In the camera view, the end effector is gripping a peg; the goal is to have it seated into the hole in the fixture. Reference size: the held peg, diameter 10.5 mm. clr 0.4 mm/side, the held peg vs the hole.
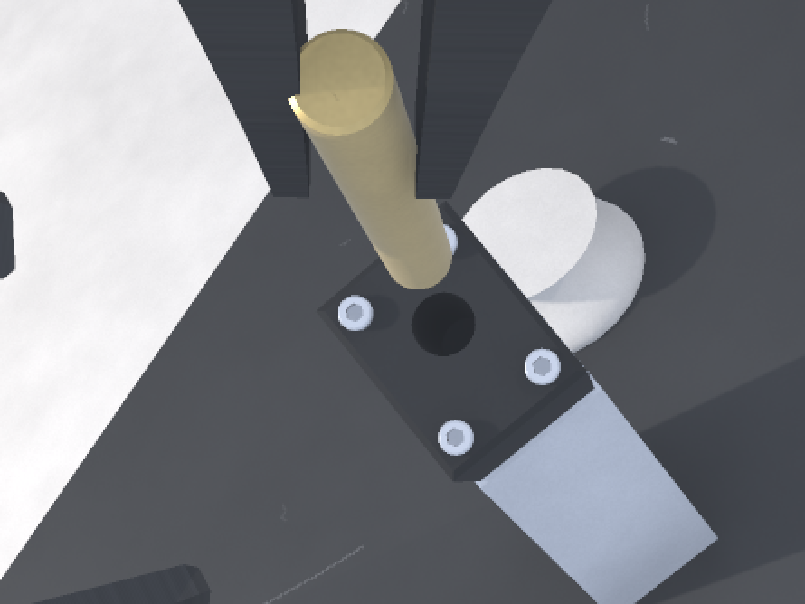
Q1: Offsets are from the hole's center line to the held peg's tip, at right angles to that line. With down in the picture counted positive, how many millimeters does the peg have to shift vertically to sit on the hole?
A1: 8 mm

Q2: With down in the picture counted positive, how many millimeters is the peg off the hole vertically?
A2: -8 mm

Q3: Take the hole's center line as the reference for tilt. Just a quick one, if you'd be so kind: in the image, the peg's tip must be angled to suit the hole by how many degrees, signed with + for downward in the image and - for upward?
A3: -3°

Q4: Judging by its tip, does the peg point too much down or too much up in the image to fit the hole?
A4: down

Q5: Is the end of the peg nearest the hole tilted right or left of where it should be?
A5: left

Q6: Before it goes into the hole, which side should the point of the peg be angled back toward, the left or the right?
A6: It should be angled back toward the right.
